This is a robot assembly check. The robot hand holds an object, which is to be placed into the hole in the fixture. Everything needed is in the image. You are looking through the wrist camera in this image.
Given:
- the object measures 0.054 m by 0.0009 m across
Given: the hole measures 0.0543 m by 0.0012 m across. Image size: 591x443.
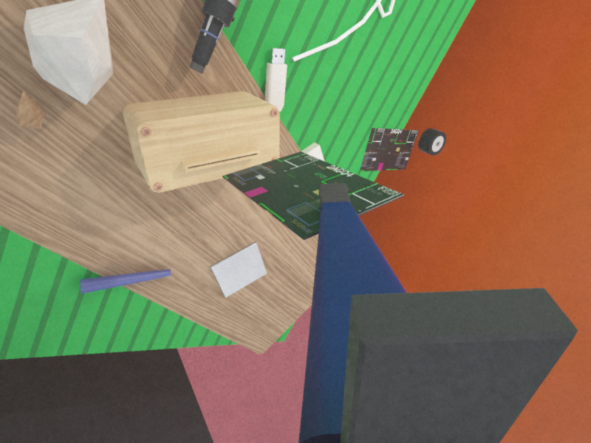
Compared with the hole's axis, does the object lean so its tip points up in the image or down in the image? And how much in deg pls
Down, 6°
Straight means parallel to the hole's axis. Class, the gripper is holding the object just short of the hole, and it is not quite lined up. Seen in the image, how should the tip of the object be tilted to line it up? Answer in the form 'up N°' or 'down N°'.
up 6°
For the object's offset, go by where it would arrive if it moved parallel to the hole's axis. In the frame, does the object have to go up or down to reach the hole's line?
It has to go down in the frame.
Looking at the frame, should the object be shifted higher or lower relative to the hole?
Lower
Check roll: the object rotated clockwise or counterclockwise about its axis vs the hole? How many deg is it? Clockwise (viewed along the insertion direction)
Counterclockwise, 5°
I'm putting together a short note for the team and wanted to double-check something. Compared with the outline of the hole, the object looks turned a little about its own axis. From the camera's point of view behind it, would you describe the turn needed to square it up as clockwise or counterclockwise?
Clockwise
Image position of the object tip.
(263, 163)
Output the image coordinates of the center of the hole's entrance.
(224, 160)
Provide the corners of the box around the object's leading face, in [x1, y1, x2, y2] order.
[224, 151, 299, 176]
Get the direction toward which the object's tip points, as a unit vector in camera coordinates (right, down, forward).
[-0.53, -0.38, 0.76]
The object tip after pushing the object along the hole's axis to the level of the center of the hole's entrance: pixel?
(229, 137)
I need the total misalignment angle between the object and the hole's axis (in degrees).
6°
